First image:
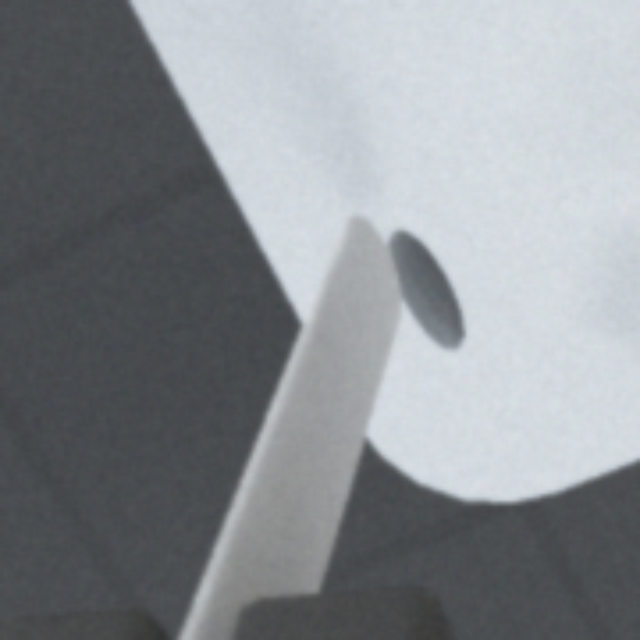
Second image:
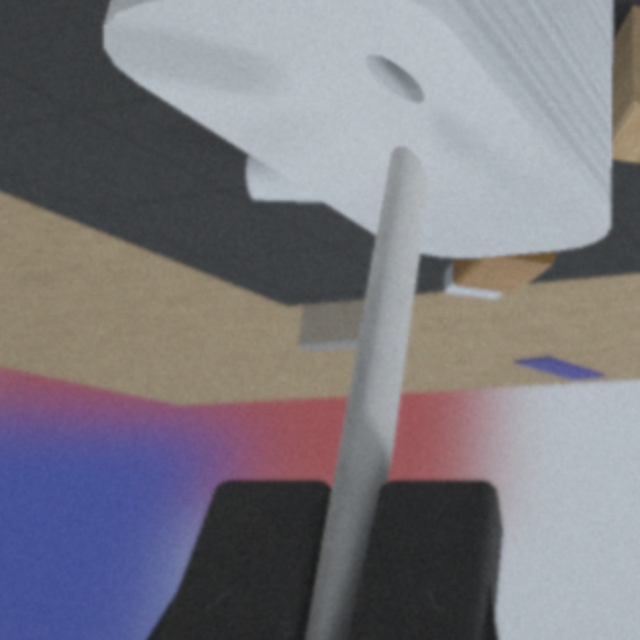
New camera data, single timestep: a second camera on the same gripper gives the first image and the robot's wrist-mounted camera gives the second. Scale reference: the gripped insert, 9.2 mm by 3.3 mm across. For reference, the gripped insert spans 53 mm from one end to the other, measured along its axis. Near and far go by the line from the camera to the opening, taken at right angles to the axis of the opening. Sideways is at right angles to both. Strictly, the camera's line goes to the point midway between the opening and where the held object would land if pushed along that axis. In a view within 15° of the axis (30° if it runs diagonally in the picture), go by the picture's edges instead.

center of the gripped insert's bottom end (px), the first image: x=371, y=277
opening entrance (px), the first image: x=426, y=290
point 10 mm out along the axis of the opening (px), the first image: x=395, y=349
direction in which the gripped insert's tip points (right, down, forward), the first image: [0.04, -0.47, 0.88]
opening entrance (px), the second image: x=396, y=79
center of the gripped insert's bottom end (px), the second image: x=409, y=176
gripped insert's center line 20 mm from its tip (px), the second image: x=379, y=368
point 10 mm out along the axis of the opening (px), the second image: x=384, y=176
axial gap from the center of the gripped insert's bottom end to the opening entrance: 8.2 mm
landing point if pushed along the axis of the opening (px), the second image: x=417, y=101
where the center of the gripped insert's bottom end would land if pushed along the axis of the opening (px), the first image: x=398, y=234

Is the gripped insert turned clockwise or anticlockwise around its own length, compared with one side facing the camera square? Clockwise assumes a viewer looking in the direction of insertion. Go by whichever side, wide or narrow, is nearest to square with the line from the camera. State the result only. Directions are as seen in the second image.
anticlockwise

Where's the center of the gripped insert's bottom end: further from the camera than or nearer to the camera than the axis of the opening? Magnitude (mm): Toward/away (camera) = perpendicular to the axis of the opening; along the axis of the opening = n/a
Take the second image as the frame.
3.7 mm further

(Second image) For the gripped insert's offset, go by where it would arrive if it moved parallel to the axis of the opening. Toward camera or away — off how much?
3.7 mm away from the camera.

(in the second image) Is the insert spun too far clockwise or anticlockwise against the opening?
clockwise

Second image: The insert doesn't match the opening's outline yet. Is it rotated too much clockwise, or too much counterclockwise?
It's rotated too much clockwise.

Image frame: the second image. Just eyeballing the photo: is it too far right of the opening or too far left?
It's too far right.

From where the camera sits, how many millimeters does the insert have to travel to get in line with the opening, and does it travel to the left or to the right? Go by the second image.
2.2 mm, to the left

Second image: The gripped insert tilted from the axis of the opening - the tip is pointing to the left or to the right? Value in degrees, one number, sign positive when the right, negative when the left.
2.3

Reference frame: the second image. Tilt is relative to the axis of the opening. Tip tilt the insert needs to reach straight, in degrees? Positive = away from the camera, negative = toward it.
-14.0°

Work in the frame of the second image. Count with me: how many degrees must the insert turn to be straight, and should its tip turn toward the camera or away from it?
14.0 degrees, toward the camera.

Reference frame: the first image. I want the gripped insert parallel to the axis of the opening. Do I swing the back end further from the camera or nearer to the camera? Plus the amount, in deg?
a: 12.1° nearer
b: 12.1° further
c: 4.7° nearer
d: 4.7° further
a

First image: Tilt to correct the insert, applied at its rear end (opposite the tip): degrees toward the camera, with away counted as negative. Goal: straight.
12.1°

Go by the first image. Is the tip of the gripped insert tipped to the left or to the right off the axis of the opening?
left

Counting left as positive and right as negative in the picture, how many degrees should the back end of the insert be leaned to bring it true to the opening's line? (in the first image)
7.6°
